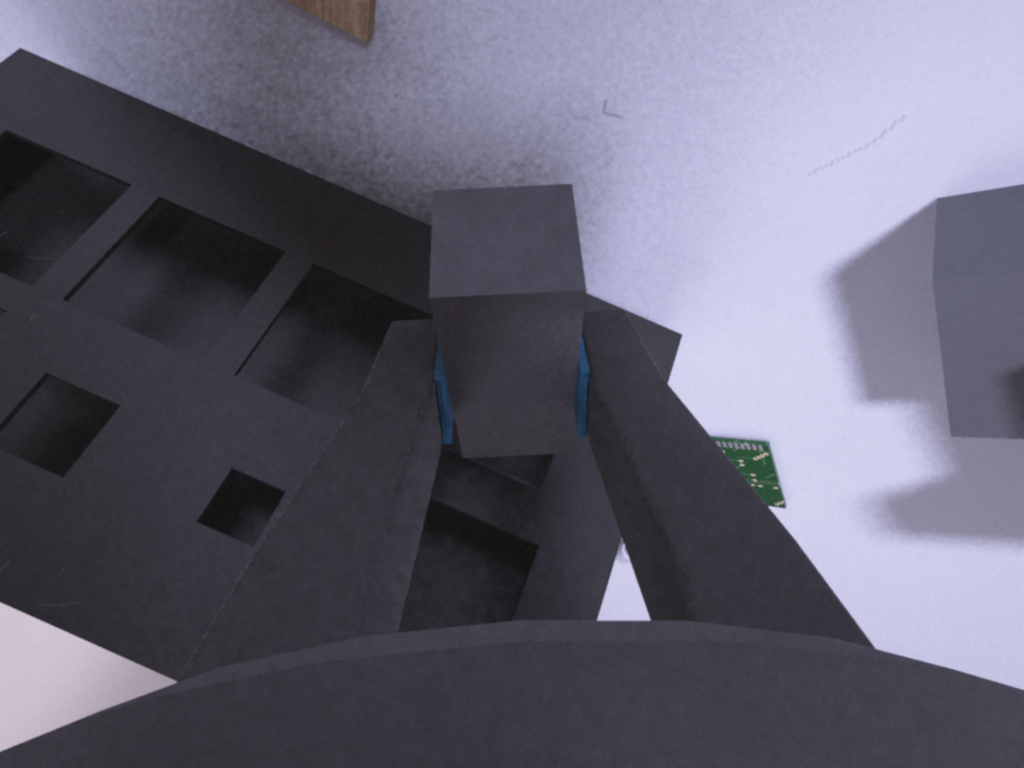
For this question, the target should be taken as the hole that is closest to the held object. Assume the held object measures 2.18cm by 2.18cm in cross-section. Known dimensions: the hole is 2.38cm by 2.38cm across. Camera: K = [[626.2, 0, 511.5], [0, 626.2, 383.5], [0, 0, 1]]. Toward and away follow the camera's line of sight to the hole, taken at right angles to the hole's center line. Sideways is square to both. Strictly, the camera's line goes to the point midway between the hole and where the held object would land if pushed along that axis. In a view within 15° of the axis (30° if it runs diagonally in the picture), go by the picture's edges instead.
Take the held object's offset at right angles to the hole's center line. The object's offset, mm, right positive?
0.6 mm

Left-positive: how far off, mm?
-0.6 mm

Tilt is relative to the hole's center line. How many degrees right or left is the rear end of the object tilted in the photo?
13.0° left.

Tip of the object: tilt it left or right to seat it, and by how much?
Left by 13.0°

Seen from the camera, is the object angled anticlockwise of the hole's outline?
Yes

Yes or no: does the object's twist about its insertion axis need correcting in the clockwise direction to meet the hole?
Yes
